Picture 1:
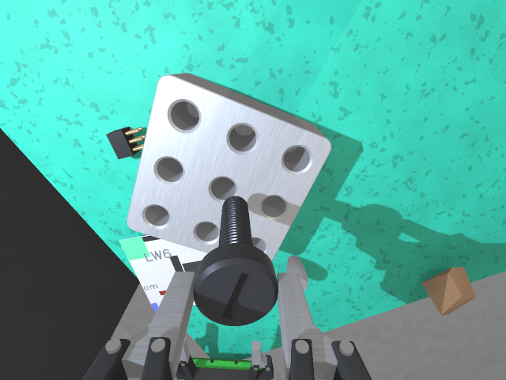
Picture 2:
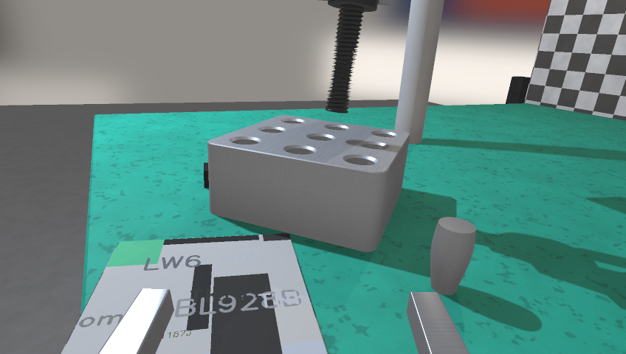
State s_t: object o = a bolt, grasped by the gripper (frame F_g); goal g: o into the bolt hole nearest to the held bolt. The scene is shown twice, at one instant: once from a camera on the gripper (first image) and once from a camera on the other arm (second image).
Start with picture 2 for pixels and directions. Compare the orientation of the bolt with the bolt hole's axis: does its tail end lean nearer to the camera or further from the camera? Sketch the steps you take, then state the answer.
If it were straight, the bolt would be seen about 80° from end-on
It's seen about 84° from end-on
Its tail end leans 84 - 80 = 4° further from the camera, so its tip points nearer to the camera
=> Further
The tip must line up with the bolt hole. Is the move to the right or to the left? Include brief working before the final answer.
Tip at [336, 111], bolt hole at [320, 136]
Gap along the axis ≈ 23.3 mm
Pushed straight in, it lands at [334, 138]
Its miss has a component of 13.4 px to the right
Scale that way ≈ 1.17 px/mm
Offset = 13.4 / 1.17 = 11.5 mm
=> Left
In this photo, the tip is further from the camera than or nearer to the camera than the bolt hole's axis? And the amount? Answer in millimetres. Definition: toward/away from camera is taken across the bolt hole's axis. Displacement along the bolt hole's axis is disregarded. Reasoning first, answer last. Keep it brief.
Picture 2: tip at [336, 111], bolt hole at [320, 136]
Picture 1: tip at [235, 207], bolt hole at [223, 189]
Let g be the gap along the axis, d the offset away from picture 2's camera, and s the offset to the right in picture 2
s ≈ 11.4 mm
In picture 2 it looks 21.9 mm out along the axis: 0.97 g + 0.24 d = 21.9
In picture 1 it looks 10.8 mm out along the axis: 0.43 g - 0.89 d - 0.17 s = 10.8
Solving: g = 23.3 mm, d = -3.0 mm
=> Nearer, 3.0 mm
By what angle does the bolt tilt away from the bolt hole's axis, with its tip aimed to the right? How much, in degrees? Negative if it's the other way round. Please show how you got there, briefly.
Tip at [336, 111]
50 mm back along its center line: [345, 48]
If it were straight, that would be at [342, 47]
The difference has a component of 4.0 px to the right
At about 1.27 px/mm, that's 4.0 / 1.27 = 3.1 mm
Its tail end leans asin(3.1 / 50) = 4° that way, so its tip points to the left
=> -4
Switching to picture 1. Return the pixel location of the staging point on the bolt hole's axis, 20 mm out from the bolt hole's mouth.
[220, 200]
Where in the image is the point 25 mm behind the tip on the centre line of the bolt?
[235, 222]
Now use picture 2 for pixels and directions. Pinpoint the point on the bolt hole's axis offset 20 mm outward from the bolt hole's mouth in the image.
[322, 113]
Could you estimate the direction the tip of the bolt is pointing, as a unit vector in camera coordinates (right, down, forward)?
[-0.13, 0.95, 0.28]
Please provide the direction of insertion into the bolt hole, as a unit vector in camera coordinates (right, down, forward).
[-0.06, 0.94, 0.34]
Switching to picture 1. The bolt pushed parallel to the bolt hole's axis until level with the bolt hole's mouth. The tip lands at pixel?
[236, 194]
